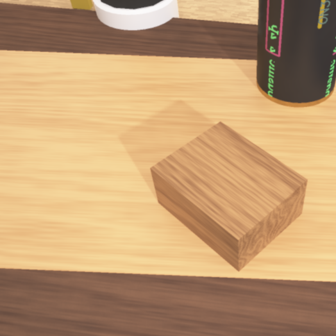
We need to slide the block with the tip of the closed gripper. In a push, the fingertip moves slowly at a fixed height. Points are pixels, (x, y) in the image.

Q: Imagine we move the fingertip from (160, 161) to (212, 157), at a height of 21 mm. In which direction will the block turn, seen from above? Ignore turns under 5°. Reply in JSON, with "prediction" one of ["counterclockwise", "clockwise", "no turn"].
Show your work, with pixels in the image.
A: In the image, it goes mostly right.
The center of mass is at (229, 191).
The push's line passes above the center of mass.
Pushing right, above the center of mass, turns it clockwise.
Answer: {"prediction": "clockwise"}
